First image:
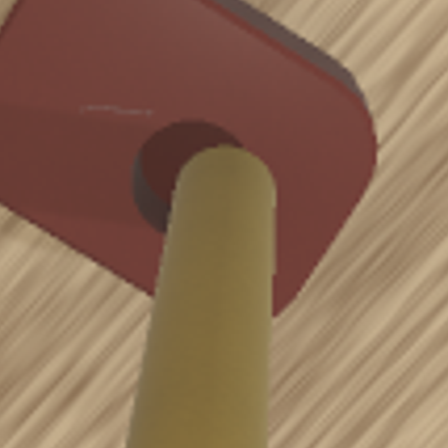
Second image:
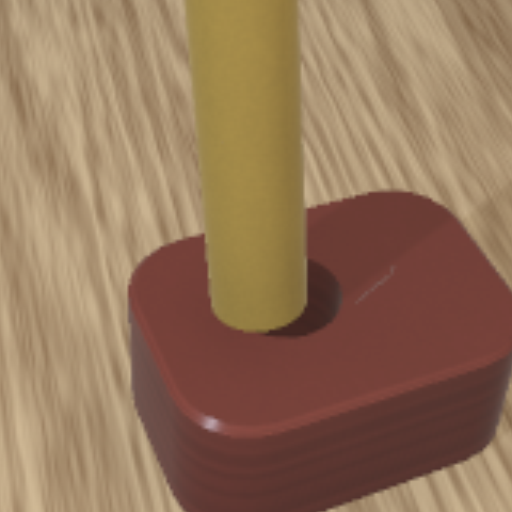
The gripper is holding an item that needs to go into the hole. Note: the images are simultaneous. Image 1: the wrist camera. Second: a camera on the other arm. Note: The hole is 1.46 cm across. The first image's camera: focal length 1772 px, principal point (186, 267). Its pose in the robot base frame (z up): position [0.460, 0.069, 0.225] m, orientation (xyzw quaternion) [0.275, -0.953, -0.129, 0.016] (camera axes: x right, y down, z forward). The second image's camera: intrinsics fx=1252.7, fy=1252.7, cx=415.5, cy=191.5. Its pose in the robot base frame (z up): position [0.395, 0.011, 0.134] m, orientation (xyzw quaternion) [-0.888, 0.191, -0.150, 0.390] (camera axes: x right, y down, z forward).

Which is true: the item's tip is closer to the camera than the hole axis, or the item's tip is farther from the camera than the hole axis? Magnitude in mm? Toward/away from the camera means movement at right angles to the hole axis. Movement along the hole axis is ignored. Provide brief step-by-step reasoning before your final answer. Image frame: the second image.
The second image: tip at (259, 298), hole at (284, 294)
The first image: tip at (225, 194), hole at (192, 181)
Let g be the gap along the axis, d the offset away from the second image's camera, and s the offset to the right in the second image
s ≈ -3.1 mm
In the second image it looks -0.7 mm out along the axis: 0.7 g + 0.72 d + 0.01 s = -0.7
In the first image it looks 4.1 mm across the axis (right is positive): -0.73 d - 0.68 s = 4.1
Solving: g = 1.9 mm, d = -2.7 mm
=> closer, 2.7 mm

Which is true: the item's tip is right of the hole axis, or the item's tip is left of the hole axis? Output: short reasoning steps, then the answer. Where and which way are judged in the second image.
Tip at (259, 298), hole at (284, 294)
Gap along the axis ≈ 1.9 mm
Pushed straight in, it lands at (258, 308)
Its miss has a component of 24.7 px left
Scale that way ≈ 8.06 px/mm
Offset = 24.7 / 8.06 = 3.1 mm
=> left

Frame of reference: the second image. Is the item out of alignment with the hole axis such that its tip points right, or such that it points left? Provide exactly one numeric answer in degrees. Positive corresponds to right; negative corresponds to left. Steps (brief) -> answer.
Tip at (259, 298)
30 mm back along its center line: (247, 91)
If it were straight, that would be at (269, 104)
The difference has a component of 23.5 px left
At about 9.34 px/mm, that's 23.5 / 9.34 = 2.5 mm
Its rear end leans asin(2.5 / 30) = 5° that way, so its tip points right
=> 5

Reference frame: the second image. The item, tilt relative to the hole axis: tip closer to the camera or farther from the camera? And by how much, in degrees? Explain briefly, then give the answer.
Tip at (259, 298)
30 mm back along its center line: (247, 91)
If it were straight, that would be at (269, 104)
The difference has a component of 12.6 px farther from the camera
At about 5.6 px/mm, that's 12.6 / 5.6 = 2.2 mm
Its rear end leans asin(2.2 / 30) = 4° that way, so its tip points closer to the camera
=> closer, 4°
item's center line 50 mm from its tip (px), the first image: (205, 373)
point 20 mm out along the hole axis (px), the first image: (185, 221)
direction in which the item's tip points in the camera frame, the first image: [0.06, -0.36, 0.93]
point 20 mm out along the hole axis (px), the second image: (293, 173)
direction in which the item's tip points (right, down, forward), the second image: [-0.03, 0.80, 0.60]
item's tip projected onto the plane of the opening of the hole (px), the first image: (225, 191)

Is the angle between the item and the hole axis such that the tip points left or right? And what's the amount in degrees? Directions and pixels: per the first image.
right, 1°
